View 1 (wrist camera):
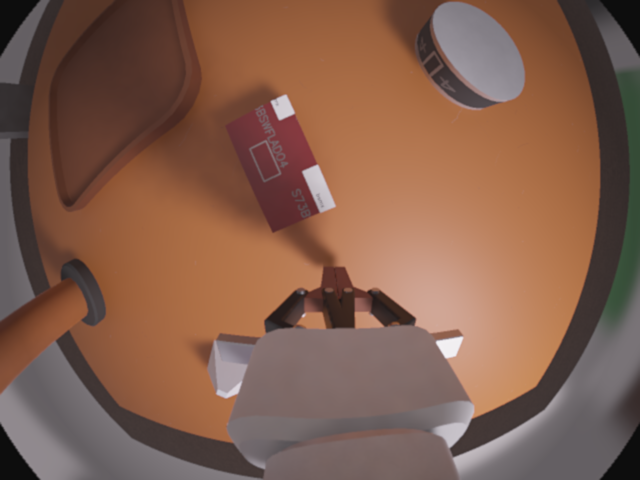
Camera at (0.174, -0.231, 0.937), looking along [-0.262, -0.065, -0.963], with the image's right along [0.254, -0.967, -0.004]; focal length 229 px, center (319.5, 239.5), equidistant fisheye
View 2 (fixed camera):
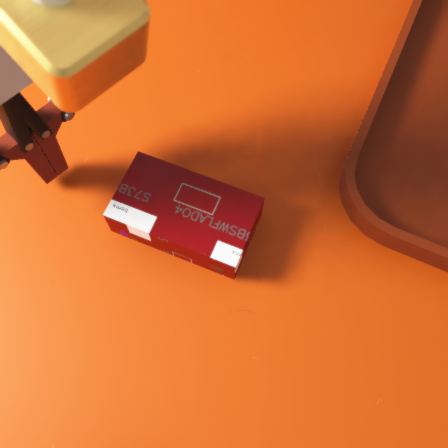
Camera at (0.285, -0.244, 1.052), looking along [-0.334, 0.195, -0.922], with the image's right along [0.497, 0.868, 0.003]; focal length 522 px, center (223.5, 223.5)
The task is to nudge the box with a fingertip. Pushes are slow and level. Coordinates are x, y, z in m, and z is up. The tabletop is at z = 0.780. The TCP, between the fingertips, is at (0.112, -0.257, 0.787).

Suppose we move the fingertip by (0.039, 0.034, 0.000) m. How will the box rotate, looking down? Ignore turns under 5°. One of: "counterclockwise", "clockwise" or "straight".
straight
